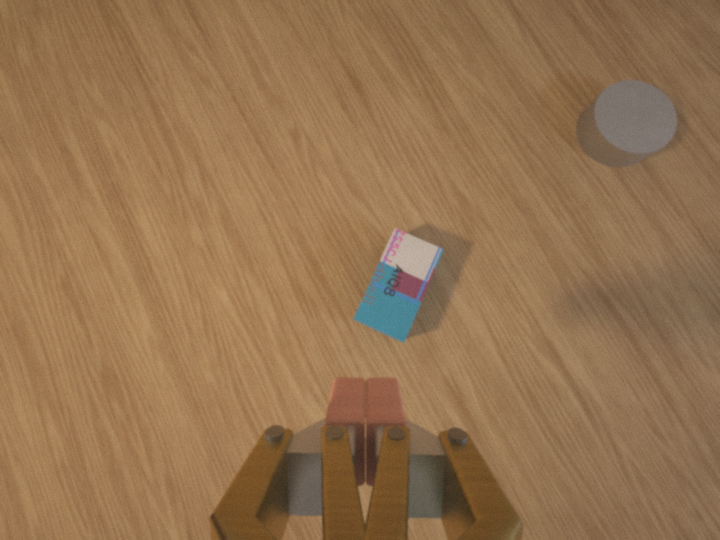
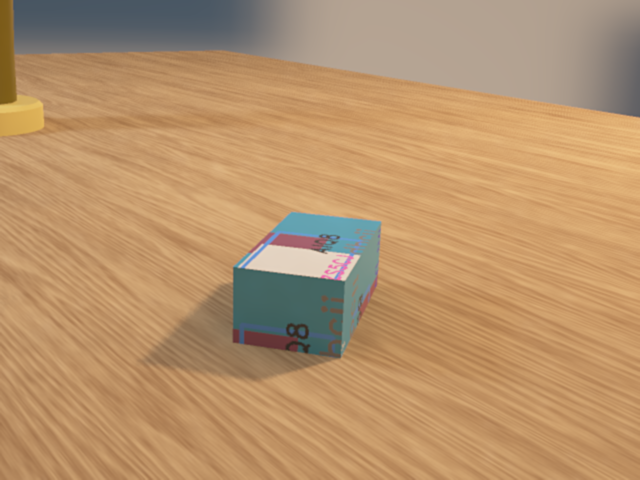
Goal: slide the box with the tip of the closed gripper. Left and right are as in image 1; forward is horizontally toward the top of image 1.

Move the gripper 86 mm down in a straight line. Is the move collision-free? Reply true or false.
true
